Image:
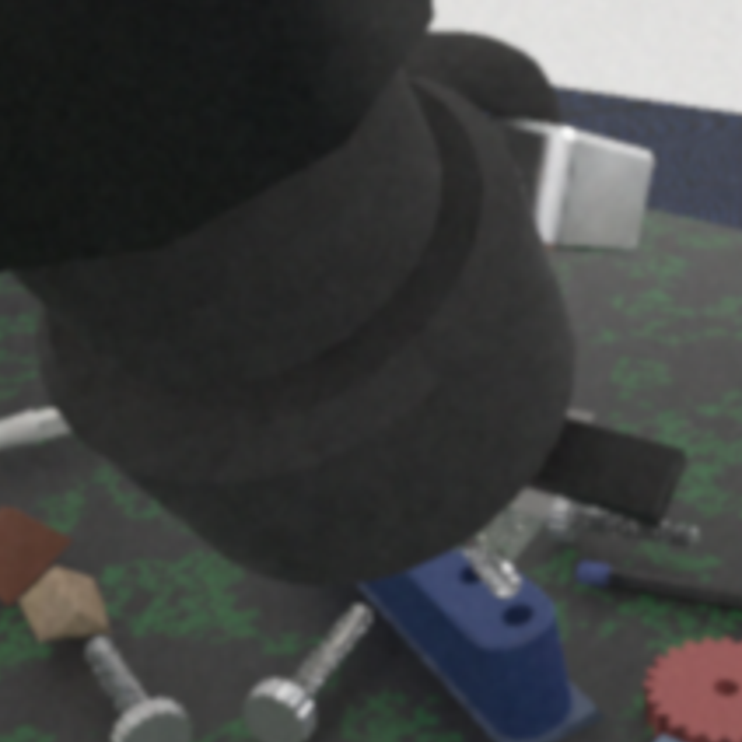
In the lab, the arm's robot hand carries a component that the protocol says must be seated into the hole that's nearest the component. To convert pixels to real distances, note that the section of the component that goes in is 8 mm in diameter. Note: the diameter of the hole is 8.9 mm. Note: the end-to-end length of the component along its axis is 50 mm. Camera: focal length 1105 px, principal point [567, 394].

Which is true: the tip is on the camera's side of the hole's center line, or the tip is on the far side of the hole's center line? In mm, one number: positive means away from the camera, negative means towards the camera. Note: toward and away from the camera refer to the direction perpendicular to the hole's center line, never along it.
-1

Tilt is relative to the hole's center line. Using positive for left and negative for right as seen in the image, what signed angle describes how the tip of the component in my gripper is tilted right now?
-9°

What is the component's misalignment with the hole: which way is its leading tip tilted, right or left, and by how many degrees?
Right, 9 degrees

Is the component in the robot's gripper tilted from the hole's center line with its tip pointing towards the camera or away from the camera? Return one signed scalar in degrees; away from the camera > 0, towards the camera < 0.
+27

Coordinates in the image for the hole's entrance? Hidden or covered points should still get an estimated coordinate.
[517, 614]

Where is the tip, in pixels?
[506, 584]

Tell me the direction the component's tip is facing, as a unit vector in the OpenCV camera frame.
[0.20, 0.50, 0.84]

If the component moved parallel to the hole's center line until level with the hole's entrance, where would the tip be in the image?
[514, 619]

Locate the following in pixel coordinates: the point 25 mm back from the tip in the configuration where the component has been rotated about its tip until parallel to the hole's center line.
[488, 506]
